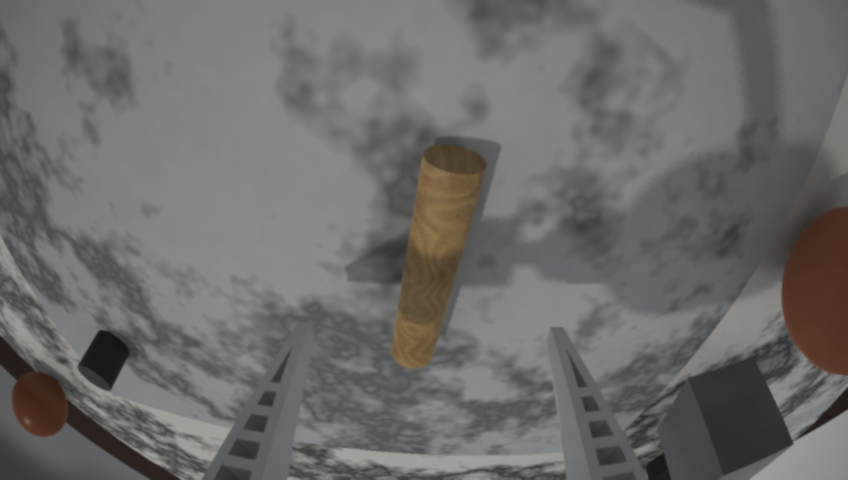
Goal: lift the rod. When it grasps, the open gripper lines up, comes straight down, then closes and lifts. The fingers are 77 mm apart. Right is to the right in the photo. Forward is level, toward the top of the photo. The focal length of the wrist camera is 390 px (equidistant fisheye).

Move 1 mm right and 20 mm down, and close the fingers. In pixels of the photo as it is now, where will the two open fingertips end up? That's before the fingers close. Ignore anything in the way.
[327, 288] and [539, 291]

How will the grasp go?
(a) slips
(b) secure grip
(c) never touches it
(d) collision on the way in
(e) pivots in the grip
b
